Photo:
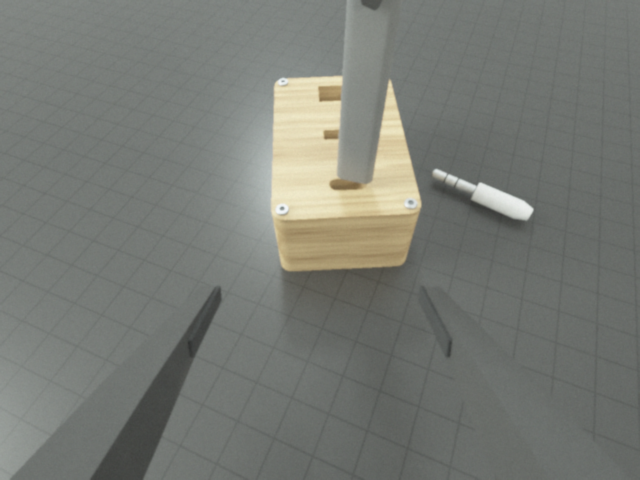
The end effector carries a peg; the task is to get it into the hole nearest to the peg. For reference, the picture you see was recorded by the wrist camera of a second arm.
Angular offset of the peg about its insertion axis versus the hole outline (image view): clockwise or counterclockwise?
clockwise

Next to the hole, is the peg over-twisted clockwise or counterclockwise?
clockwise

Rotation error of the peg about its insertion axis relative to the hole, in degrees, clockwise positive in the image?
+18

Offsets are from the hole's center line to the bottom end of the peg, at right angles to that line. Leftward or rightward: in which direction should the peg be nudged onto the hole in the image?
Leftward

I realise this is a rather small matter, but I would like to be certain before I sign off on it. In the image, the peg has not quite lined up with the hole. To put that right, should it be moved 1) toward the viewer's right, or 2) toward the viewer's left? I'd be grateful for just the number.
2

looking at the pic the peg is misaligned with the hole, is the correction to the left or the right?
to the left

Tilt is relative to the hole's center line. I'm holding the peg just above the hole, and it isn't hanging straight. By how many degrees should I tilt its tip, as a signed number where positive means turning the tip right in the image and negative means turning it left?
2°

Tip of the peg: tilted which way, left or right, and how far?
2° to the left

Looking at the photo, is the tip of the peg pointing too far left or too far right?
It's pointing too far left.
